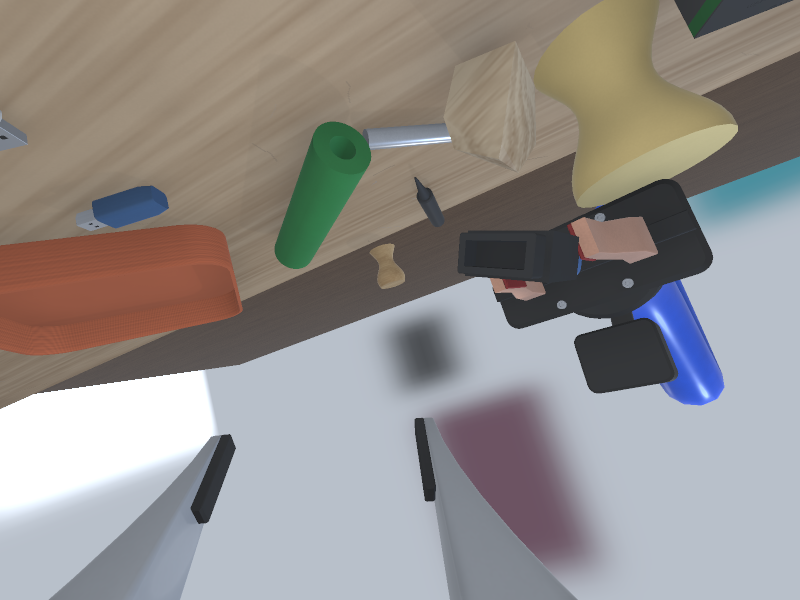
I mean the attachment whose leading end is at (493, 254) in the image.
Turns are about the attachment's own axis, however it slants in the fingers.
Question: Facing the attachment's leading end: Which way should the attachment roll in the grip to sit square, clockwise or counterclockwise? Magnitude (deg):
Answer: counterclockwise, 26°

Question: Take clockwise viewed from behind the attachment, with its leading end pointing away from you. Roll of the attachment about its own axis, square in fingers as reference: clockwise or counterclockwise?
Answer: counterclockwise

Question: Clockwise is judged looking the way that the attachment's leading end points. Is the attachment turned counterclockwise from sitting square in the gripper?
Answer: yes

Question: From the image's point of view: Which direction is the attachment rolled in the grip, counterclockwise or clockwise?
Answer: clockwise
